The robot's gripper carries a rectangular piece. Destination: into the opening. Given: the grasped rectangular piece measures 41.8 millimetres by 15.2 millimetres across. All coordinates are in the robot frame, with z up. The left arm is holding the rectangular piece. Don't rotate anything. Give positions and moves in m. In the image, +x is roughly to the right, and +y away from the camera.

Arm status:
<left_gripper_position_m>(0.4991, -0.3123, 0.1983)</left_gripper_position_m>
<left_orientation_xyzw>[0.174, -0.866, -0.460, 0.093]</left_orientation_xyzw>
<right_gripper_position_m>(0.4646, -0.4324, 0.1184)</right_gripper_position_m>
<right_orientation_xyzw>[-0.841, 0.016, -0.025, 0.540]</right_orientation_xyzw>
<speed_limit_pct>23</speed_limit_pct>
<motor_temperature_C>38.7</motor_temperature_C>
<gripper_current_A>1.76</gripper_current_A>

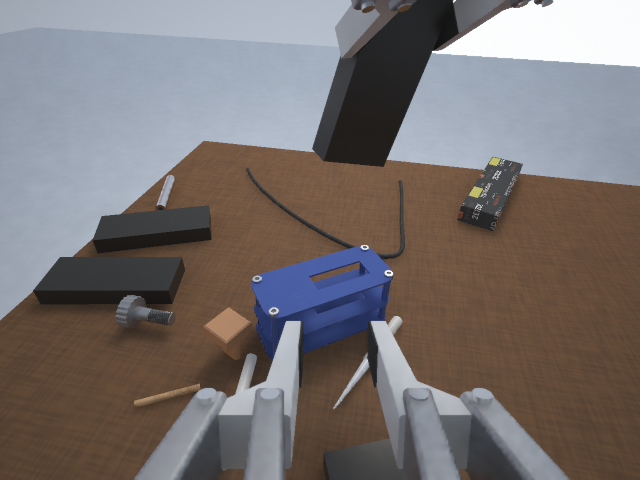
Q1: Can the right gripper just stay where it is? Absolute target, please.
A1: (0.4646, -0.4324, 0.1184)
